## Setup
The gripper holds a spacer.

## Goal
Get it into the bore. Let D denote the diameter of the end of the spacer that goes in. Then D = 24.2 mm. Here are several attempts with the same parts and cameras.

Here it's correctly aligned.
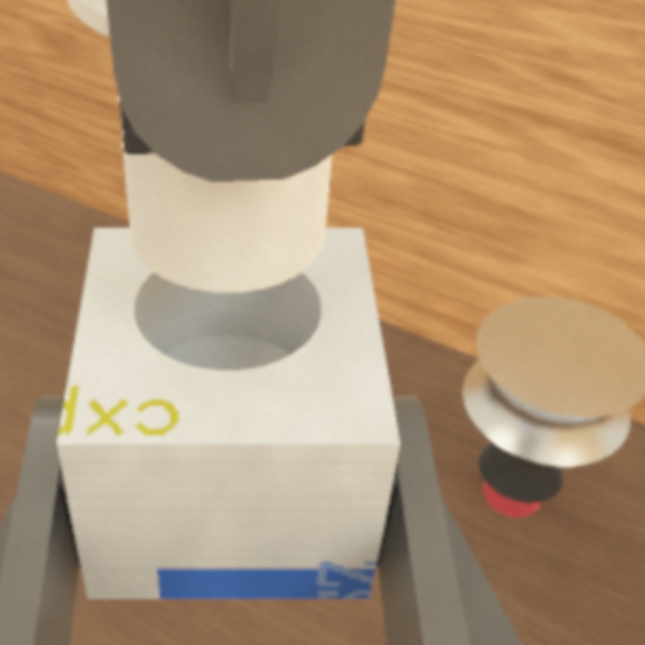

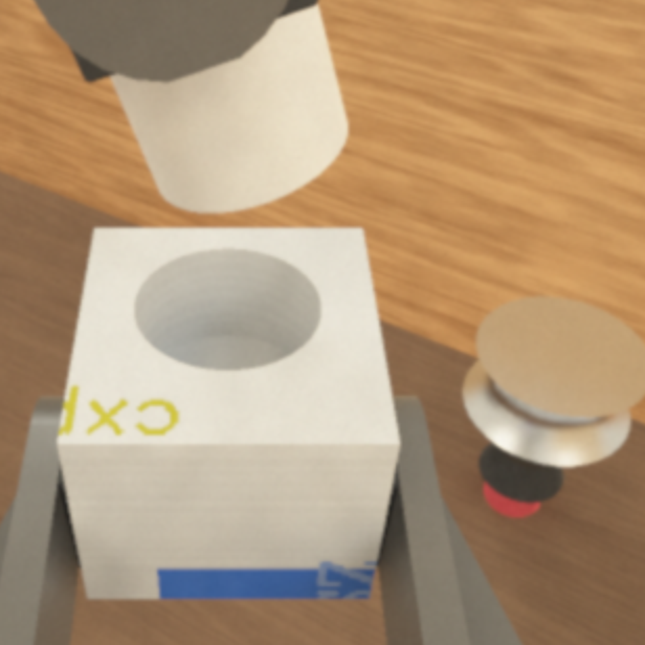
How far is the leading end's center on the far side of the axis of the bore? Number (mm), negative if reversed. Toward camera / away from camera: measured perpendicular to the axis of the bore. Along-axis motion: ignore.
+4.1
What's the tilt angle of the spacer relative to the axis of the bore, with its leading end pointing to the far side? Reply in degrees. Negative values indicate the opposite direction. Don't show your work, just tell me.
0
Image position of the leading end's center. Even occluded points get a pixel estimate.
[250, 150]
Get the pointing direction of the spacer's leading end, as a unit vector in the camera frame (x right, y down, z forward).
[0.30, 0.68, 0.67]

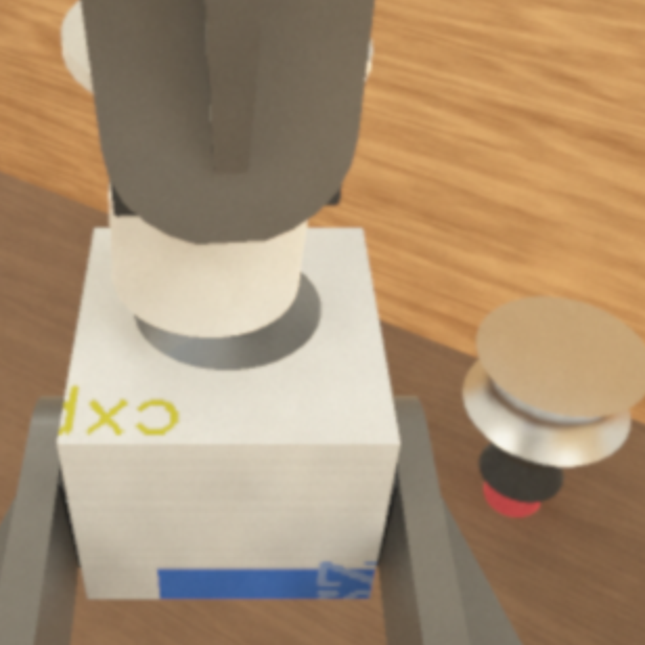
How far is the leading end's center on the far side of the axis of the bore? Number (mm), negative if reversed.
-0.2
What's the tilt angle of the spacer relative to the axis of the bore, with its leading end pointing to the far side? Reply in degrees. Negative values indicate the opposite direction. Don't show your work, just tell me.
0
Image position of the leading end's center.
[205, 274]
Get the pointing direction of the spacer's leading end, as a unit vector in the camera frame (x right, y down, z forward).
[-0.06, 0.71, 0.70]

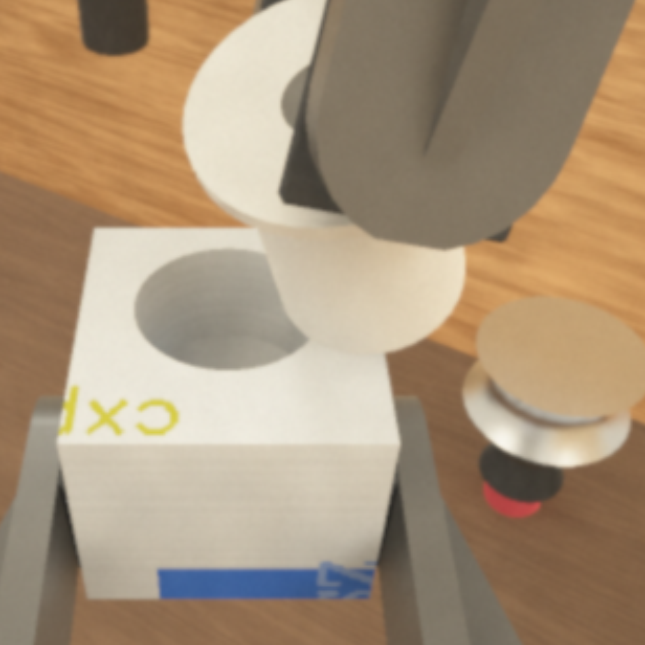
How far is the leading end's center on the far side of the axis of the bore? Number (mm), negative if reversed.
+2.6
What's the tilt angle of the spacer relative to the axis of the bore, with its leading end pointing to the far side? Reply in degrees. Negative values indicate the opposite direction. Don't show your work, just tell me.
+18
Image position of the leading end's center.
[370, 274]
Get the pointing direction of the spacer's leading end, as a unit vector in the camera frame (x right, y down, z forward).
[0.23, 0.46, 0.86]

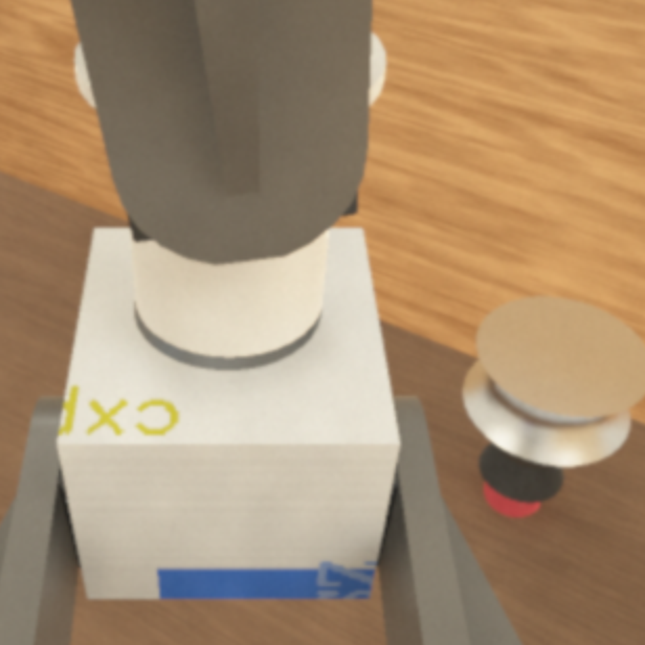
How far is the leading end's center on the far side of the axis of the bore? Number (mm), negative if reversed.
-2.5
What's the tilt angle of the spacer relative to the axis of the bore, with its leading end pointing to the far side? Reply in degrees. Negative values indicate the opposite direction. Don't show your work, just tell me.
-1
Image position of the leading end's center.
[229, 294]
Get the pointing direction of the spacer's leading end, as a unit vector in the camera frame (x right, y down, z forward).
[0.00, 0.73, 0.68]

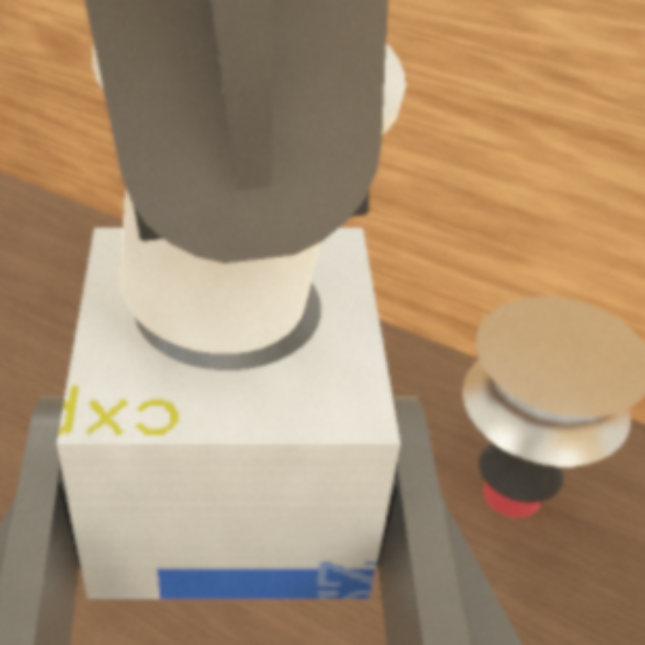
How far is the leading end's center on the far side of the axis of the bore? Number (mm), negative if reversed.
-1.6
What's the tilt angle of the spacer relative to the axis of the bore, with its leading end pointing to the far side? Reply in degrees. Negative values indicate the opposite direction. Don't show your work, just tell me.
+3
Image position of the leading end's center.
[213, 285]
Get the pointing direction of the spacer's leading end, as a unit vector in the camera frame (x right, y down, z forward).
[-0.13, 0.67, 0.73]

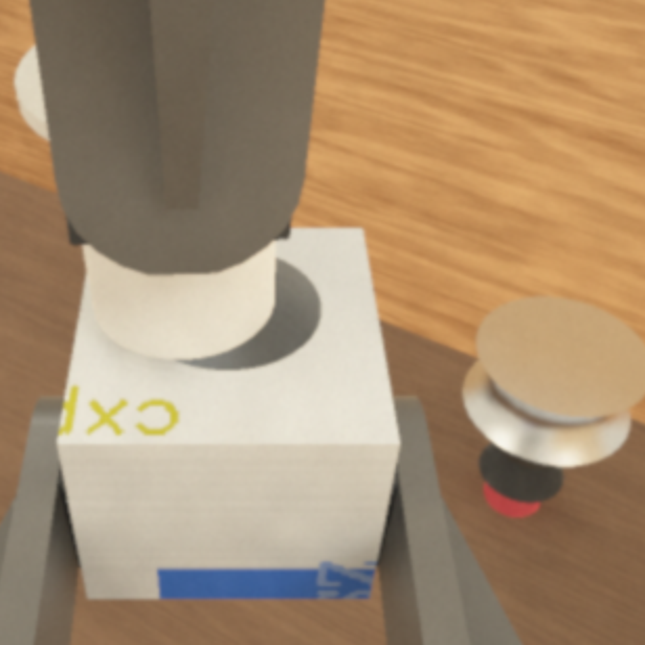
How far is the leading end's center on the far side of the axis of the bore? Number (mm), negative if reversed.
+0.2
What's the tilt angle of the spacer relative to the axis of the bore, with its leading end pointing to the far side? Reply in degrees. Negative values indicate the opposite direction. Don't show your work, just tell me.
0
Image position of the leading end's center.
[183, 296]
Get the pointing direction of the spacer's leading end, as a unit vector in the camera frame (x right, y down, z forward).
[0.03, 0.71, 0.71]

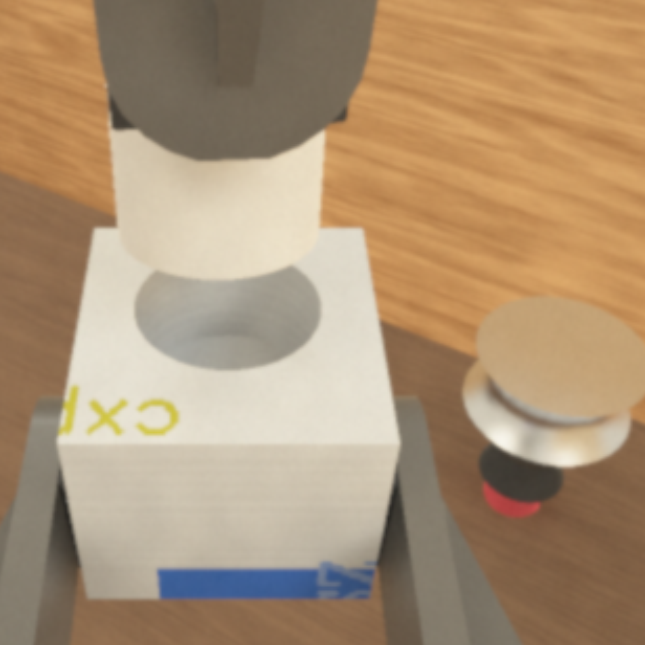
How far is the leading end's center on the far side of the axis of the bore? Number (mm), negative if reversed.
-2.9
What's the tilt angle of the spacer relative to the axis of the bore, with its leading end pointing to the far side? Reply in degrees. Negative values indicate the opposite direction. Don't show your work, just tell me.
-7
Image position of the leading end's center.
[218, 227]
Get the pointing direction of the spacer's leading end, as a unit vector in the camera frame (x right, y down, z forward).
[0.00, 0.80, 0.61]
